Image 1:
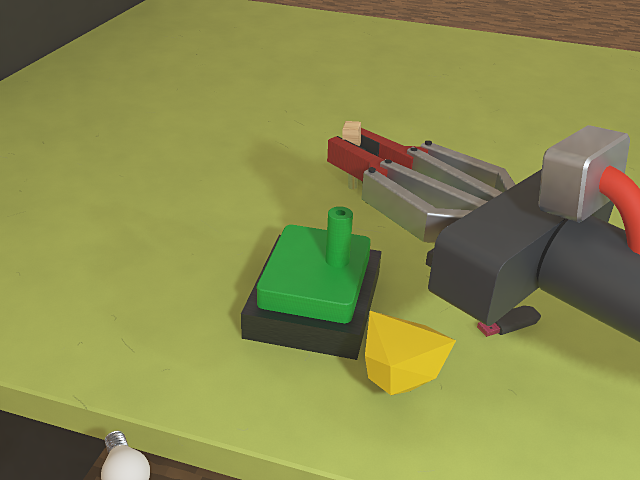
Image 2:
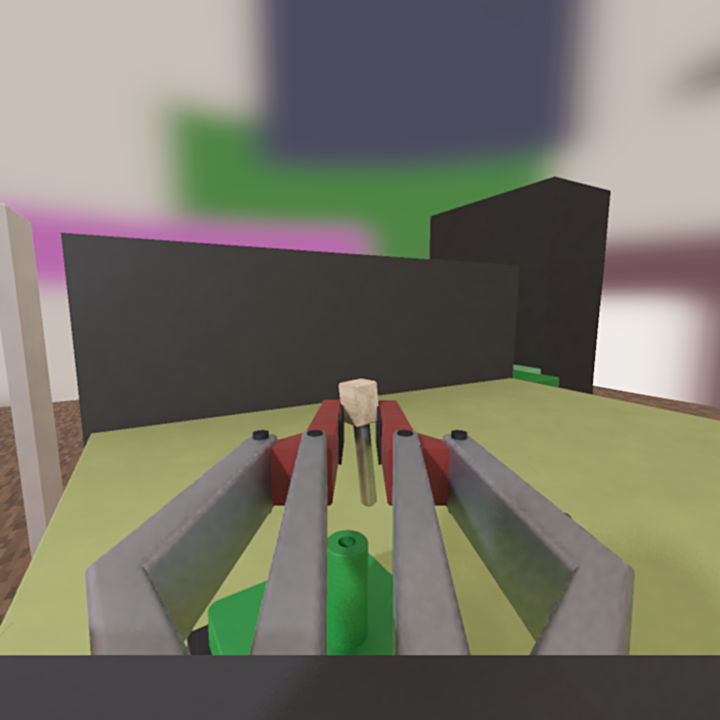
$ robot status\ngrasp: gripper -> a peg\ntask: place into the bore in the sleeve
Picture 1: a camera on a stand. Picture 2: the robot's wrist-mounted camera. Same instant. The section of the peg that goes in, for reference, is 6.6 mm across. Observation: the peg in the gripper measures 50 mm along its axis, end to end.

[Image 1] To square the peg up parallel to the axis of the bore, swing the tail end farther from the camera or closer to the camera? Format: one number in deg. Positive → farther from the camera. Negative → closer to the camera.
3
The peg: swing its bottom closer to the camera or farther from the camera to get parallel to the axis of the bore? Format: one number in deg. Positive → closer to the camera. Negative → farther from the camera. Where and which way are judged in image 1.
3
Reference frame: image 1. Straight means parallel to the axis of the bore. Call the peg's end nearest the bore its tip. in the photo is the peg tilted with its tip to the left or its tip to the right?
right
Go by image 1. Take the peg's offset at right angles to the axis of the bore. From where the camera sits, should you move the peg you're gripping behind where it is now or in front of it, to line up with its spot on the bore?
In front
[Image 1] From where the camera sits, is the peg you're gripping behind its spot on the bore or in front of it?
Behind
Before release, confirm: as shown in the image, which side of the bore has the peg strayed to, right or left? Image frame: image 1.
Right
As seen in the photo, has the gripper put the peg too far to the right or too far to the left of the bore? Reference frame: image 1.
It has put it too far to the right.
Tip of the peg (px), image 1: (352, 187)
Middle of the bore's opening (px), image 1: (340, 212)
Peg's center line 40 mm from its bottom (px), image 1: (351, 137)
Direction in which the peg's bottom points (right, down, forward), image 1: [0.04, 0.79, 0.62]
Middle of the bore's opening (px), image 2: (346, 541)
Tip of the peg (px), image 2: (369, 503)
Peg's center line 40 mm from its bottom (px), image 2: (359, 406)
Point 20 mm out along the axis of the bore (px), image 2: (346, 496)
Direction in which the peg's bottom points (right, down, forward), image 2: [0.10, 0.99, 0.13]
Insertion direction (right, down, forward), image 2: [0.00, 0.99, 0.14]
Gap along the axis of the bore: 17.8 mm
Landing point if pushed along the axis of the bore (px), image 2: (369, 544)
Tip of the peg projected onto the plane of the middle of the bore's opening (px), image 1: (351, 209)
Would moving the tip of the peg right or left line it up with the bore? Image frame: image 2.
Left
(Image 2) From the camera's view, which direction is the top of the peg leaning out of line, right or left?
Left
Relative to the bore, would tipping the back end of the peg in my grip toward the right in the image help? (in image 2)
Yes
